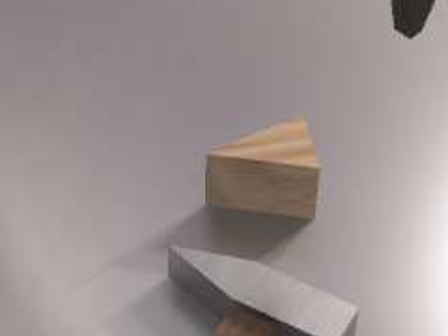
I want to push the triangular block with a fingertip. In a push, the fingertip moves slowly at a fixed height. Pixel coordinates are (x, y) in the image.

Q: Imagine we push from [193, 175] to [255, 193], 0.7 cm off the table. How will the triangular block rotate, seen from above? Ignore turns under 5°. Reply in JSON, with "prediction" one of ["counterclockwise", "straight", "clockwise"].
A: {"prediction": "counterclockwise"}
